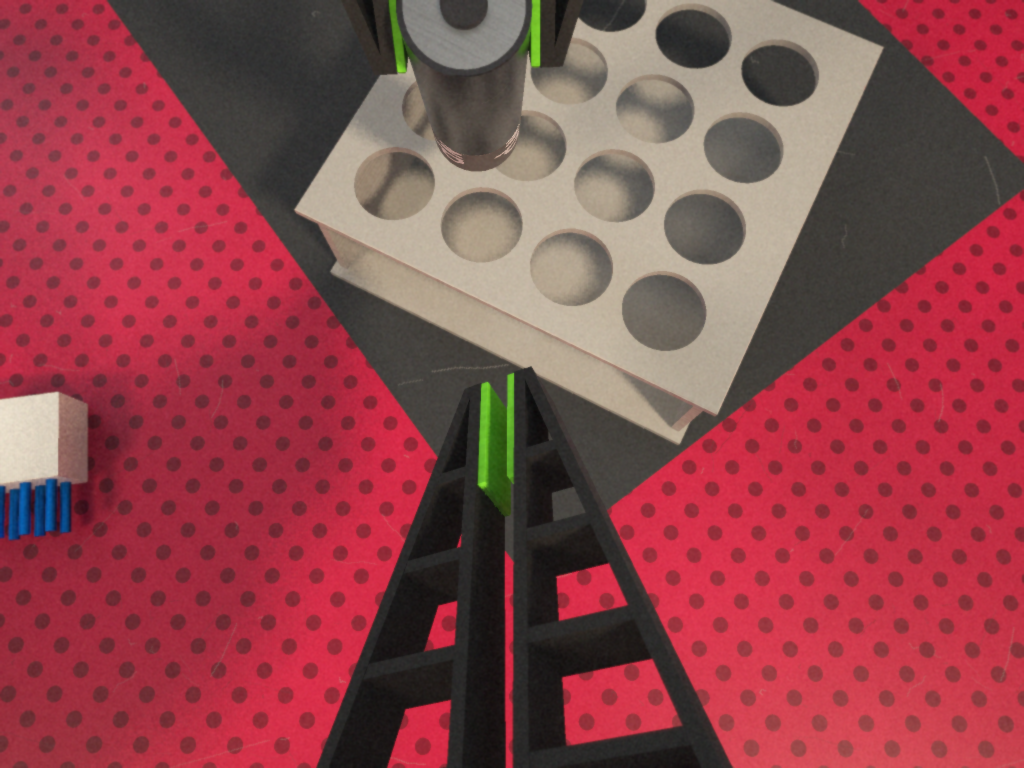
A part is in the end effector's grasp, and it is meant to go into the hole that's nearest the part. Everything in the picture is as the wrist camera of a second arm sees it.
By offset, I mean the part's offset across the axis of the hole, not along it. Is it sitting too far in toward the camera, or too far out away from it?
Too far out away from it
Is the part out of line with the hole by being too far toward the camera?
No
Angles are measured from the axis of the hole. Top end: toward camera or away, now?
toward
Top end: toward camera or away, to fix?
away
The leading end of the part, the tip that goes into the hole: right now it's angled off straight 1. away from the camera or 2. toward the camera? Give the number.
1
